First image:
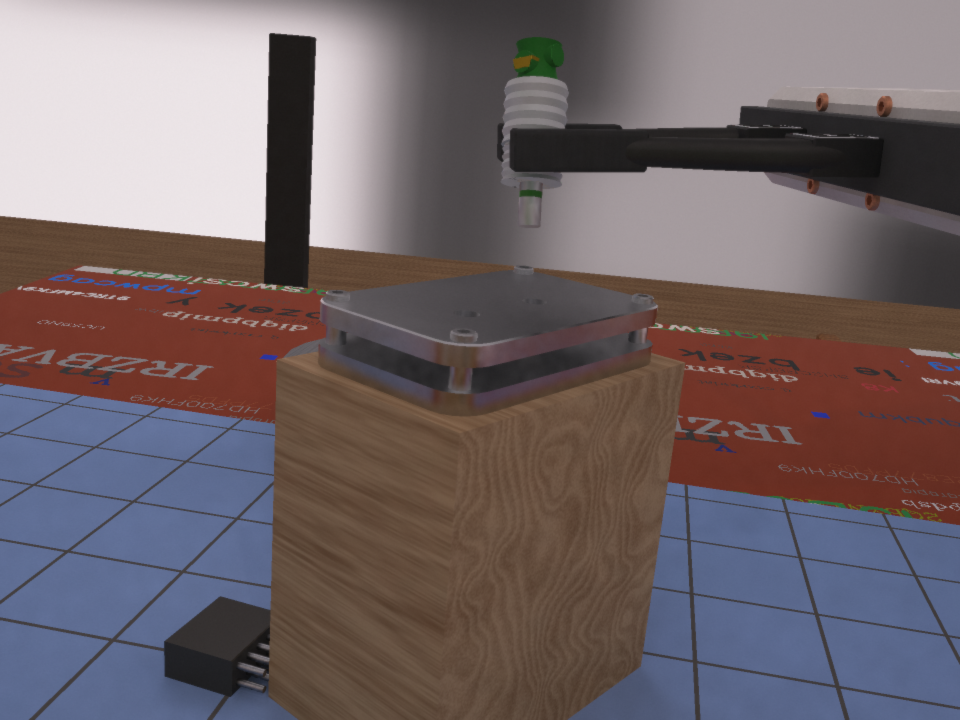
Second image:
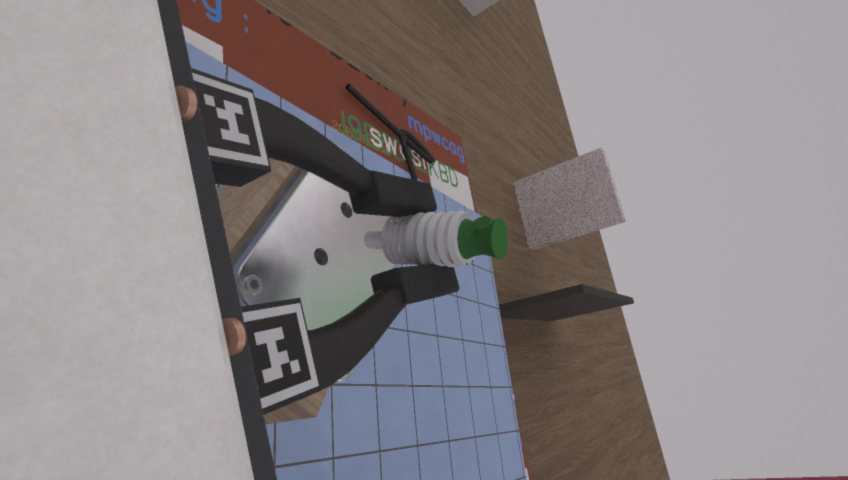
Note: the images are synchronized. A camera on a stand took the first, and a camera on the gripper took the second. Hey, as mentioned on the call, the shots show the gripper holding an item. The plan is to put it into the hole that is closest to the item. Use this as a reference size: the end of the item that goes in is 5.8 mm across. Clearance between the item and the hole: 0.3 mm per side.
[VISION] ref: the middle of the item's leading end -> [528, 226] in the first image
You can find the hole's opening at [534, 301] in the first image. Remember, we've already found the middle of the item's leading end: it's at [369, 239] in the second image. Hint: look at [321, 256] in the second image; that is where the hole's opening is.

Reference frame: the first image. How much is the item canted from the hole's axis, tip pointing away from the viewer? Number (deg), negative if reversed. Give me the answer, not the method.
-16

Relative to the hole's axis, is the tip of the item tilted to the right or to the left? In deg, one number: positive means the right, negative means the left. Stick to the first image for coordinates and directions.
2

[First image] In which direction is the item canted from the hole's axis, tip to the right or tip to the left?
right

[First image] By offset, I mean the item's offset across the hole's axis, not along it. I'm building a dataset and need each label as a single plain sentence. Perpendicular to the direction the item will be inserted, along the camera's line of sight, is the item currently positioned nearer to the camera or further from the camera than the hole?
It is positioned nearer to the camera.

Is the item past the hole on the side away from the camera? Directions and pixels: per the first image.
No
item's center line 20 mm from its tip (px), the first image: [533, 147]
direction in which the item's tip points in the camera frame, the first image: [-0.06, 1.00, -0.02]
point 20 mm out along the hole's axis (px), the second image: [364, 239]
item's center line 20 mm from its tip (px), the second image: [420, 239]
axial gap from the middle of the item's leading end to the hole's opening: 19.2 mm
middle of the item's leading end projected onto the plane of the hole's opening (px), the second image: [328, 256]
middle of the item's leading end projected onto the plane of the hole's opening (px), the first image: [521, 300]

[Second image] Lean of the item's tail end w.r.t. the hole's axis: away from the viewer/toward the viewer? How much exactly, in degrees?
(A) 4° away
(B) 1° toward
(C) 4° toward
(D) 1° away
C

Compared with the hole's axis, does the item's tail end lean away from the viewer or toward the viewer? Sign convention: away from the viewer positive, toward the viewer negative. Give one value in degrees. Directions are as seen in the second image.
-4
